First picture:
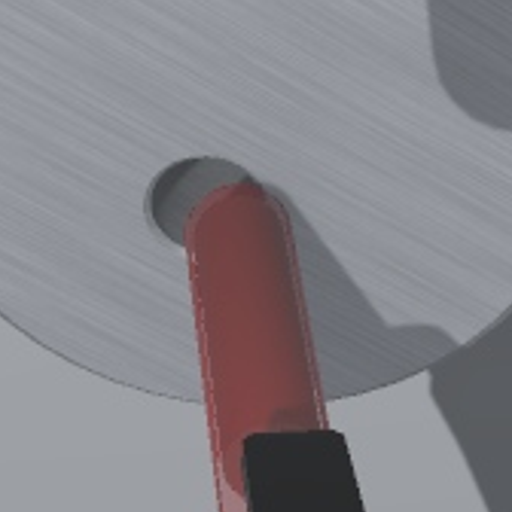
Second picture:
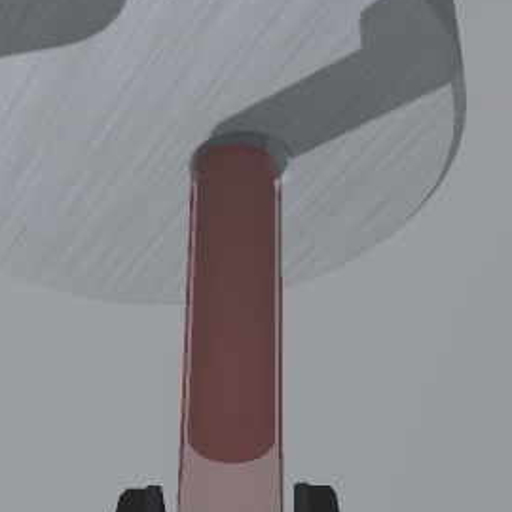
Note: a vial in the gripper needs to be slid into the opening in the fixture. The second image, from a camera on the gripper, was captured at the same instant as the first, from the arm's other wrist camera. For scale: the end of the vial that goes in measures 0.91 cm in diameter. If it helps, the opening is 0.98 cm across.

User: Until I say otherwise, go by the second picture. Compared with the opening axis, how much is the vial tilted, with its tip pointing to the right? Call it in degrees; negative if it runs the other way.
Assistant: 2.9
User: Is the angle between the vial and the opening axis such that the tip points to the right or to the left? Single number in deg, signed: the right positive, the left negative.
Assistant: 2.9
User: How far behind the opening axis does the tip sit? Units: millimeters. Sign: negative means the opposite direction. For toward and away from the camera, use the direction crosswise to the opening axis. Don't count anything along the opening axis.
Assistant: -3
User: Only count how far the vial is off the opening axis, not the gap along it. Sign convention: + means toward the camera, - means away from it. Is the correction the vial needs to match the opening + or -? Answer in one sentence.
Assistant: The correction is -.
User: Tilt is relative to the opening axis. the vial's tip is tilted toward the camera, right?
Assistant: no
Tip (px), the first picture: [237, 226]
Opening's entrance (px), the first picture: [206, 210]
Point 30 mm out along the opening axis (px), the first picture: [182, 435]
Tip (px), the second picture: [236, 172]
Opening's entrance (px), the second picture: [241, 165]
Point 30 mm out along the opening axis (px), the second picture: [255, 422]
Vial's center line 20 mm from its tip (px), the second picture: [233, 327]
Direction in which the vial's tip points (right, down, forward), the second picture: [0.00, -0.85, 0.53]
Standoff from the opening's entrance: 3 mm
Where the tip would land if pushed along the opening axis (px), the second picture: [235, 148]
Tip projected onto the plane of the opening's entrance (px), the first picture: [238, 205]
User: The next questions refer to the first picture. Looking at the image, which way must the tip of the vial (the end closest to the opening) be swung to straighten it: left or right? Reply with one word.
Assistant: right
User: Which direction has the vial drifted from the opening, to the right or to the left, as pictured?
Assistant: It has drifted to the right.
